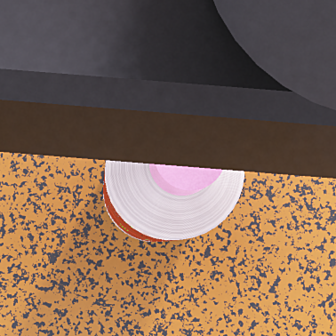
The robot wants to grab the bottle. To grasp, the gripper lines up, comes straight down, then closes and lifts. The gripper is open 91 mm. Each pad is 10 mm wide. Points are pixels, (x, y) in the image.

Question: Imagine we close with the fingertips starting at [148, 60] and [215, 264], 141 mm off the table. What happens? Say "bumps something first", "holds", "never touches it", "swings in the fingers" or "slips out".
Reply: holds
